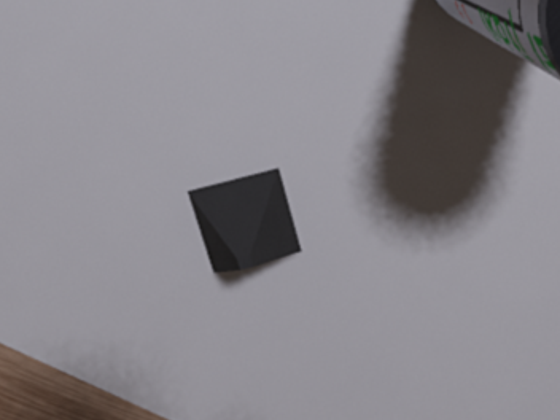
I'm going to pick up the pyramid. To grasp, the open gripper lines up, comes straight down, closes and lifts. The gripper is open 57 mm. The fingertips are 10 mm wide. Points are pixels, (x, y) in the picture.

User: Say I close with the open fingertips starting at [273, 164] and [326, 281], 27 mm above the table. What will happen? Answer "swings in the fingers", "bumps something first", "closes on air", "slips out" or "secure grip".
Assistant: closes on air
